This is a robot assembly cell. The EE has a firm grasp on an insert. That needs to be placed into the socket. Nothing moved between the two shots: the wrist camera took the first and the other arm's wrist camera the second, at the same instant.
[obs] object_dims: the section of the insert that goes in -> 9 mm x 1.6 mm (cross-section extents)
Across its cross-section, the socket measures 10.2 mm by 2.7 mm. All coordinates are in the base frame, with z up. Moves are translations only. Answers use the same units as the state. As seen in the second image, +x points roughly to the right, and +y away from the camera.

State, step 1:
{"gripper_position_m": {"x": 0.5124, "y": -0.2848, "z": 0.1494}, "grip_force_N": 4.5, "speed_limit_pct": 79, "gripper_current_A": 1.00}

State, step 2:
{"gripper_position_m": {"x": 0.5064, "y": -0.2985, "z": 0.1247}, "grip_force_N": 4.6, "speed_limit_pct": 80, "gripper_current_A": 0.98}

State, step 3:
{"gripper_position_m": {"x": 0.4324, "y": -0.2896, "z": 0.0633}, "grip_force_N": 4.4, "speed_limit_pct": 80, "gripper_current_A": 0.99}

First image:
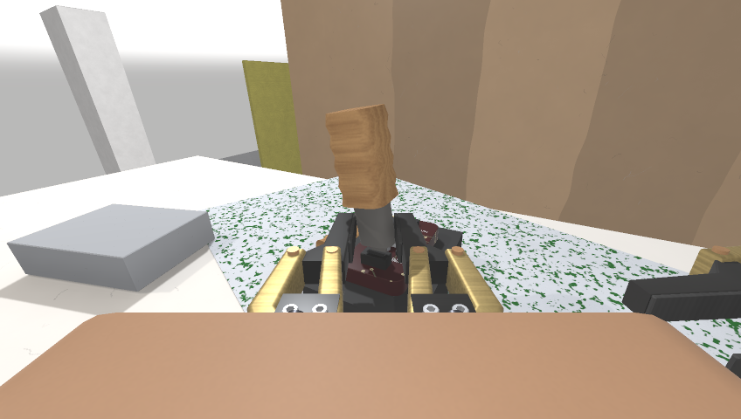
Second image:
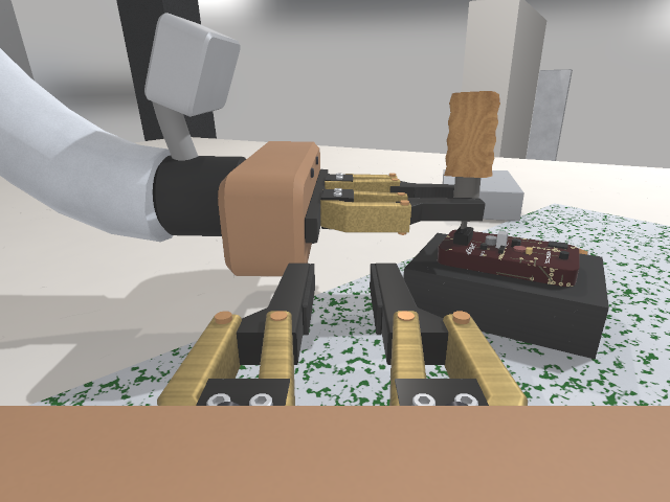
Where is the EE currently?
{"x": 0.4324, "y": -0.2896, "z": 0.0633}
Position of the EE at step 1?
{"x": 0.5124, "y": -0.2848, "z": 0.1494}
